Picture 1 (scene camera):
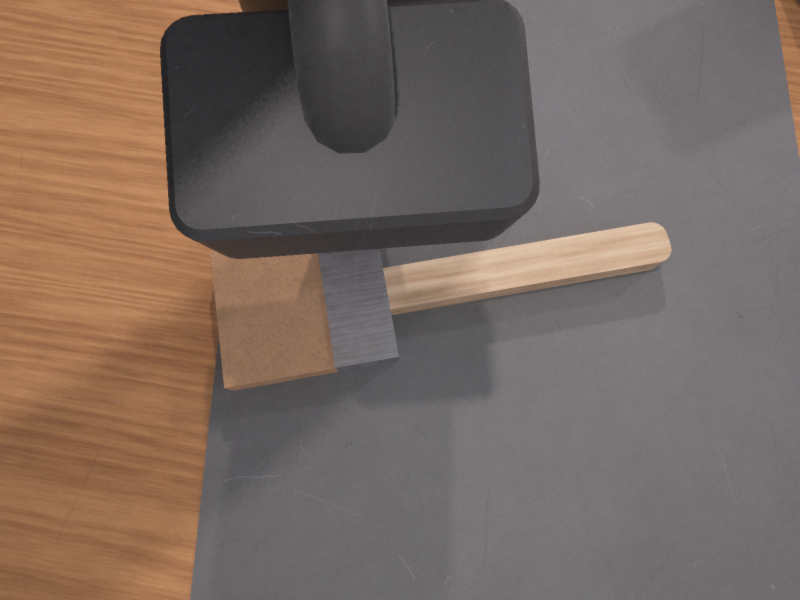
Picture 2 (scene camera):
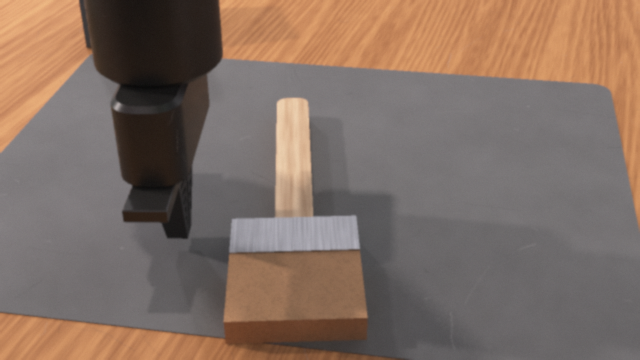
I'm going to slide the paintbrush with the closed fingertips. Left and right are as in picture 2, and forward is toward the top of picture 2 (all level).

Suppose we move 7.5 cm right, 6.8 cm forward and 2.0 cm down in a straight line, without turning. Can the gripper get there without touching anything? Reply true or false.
false
